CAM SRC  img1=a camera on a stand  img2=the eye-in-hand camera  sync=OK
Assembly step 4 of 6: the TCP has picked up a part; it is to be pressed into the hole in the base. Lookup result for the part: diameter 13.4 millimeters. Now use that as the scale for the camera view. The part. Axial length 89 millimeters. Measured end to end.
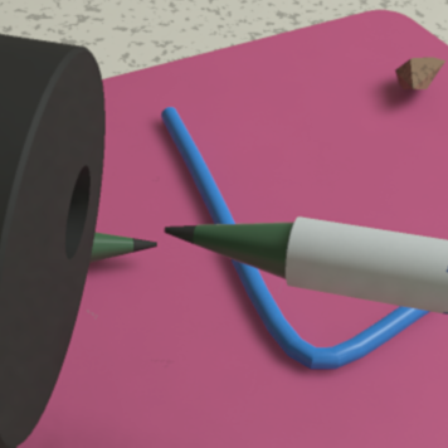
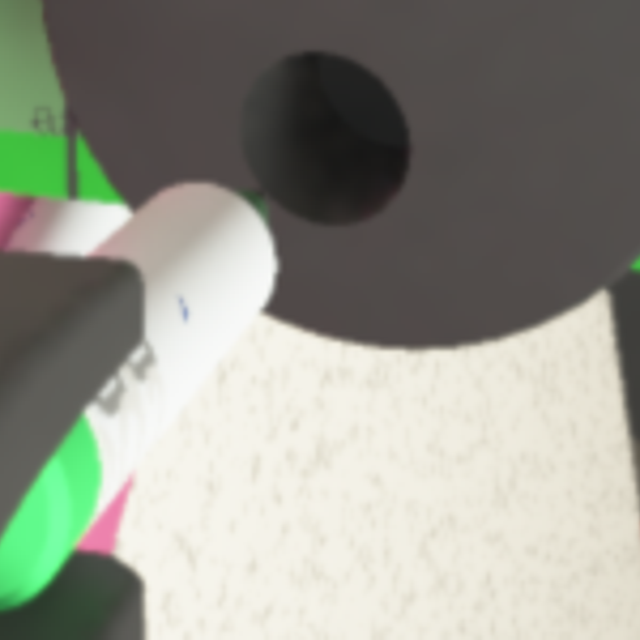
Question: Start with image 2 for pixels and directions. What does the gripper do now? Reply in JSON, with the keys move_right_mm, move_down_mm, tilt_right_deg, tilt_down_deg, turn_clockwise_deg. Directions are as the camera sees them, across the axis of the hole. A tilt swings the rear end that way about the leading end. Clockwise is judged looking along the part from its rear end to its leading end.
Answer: {"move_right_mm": 1.1, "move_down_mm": -0.8, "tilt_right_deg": -7, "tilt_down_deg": 7, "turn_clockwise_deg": 0}
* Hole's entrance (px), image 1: (78, 212)
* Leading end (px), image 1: (164, 229)
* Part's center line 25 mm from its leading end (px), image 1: (287, 250)
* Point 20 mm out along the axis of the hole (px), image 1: (175, 229)
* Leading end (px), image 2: (260, 197)
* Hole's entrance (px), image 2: (323, 138)
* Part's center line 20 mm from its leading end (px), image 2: (216, 242)
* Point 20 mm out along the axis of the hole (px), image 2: (264, 197)
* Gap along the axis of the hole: 17.9 mm
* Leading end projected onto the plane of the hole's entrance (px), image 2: (313, 144)
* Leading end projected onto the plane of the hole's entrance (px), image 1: (79, 214)

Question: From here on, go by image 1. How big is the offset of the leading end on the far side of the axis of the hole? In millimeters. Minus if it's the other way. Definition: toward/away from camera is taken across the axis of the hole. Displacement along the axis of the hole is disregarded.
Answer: 1.4

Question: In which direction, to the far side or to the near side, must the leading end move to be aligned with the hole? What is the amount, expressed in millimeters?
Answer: 1.4 mm to the near side
